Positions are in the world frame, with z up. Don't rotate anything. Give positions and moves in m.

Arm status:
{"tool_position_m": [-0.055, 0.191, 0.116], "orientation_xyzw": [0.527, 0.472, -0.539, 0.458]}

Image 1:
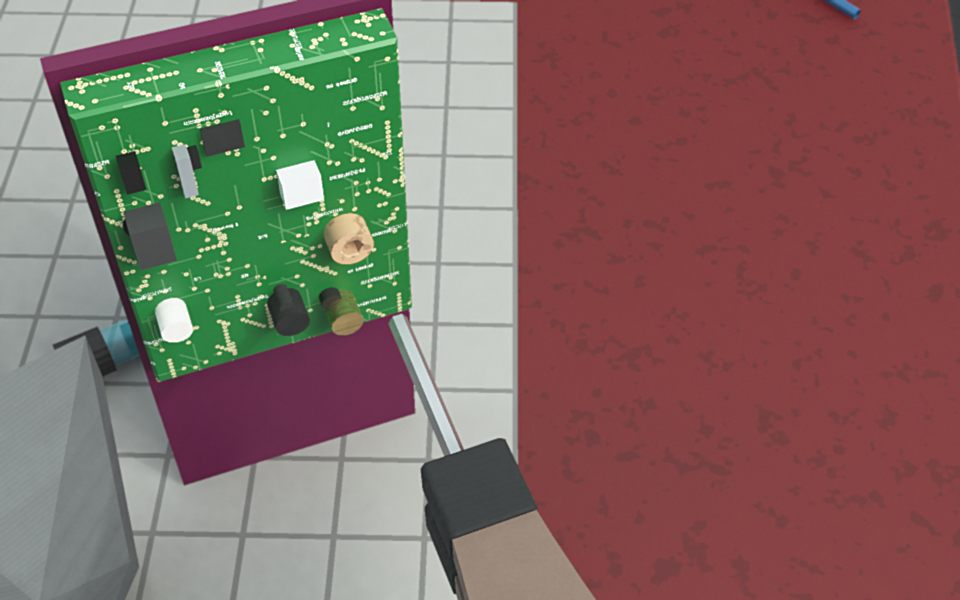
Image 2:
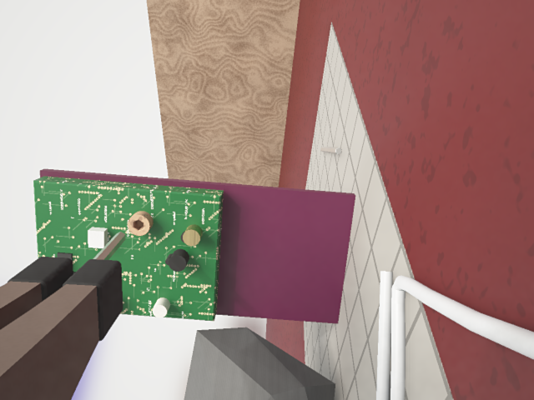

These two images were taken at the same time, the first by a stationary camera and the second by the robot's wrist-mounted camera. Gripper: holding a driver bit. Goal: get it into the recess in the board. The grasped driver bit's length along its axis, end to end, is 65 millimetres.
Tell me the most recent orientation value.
[0.527, 0.472, -0.539, 0.458]
